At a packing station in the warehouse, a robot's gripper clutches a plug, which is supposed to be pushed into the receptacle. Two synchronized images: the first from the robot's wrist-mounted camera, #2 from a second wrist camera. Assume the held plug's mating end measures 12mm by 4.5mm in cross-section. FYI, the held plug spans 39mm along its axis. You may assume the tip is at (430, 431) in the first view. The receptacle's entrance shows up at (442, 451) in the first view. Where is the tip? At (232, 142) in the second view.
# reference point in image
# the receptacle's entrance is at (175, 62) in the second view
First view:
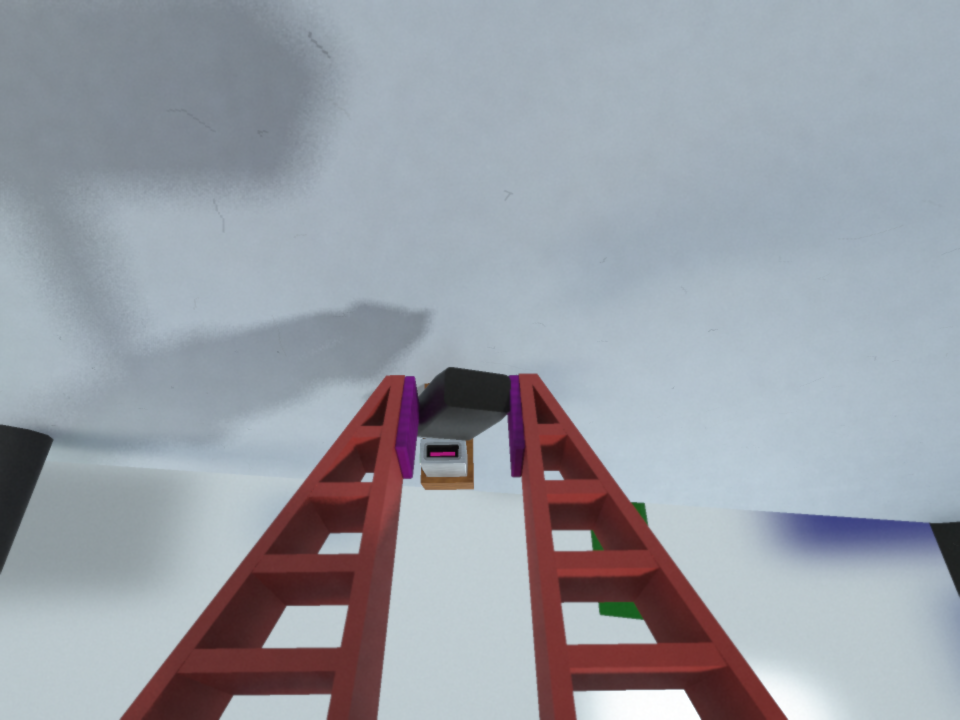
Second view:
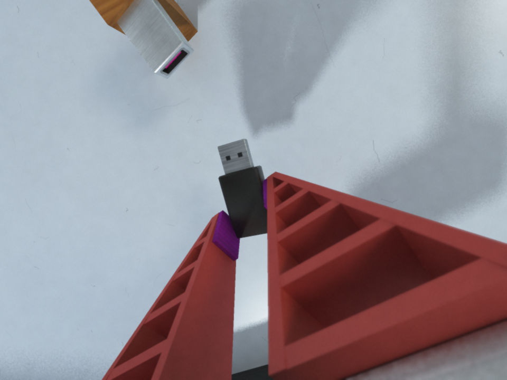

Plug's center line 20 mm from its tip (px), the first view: (451, 413)
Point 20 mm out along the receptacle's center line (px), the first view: (438, 437)
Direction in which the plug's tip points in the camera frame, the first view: [-0.37, 0.37, 0.85]
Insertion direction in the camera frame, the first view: [0.00, 0.42, 0.91]
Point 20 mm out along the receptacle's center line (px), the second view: (203, 100)
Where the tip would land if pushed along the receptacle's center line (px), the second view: (169, 58)
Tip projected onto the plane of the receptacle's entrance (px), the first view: (441, 462)

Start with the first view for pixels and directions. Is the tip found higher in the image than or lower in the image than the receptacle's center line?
Lower

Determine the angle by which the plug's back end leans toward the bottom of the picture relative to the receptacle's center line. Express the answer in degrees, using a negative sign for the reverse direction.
1

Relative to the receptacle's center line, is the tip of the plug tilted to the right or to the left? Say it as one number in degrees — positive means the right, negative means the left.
-22

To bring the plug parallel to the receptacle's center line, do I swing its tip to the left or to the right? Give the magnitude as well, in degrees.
22° right

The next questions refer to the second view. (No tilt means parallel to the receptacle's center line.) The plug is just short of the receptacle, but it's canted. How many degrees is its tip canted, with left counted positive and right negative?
-22°

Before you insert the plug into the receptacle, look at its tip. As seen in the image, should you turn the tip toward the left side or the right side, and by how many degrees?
The left side, 22 degrees

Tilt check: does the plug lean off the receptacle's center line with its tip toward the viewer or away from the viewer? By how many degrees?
4° toward

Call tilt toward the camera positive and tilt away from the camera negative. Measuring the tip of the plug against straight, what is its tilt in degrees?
+4°
